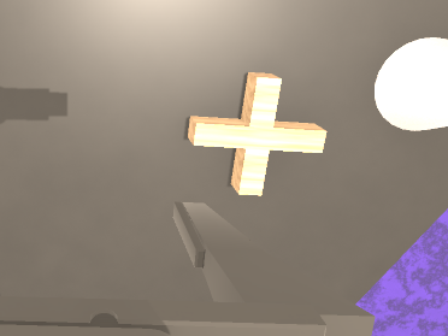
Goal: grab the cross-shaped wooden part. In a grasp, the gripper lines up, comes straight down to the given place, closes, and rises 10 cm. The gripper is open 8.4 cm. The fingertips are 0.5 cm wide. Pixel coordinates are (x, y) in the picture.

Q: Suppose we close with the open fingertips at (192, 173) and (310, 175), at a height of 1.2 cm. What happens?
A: It's held firmly, and lifts cleanly.
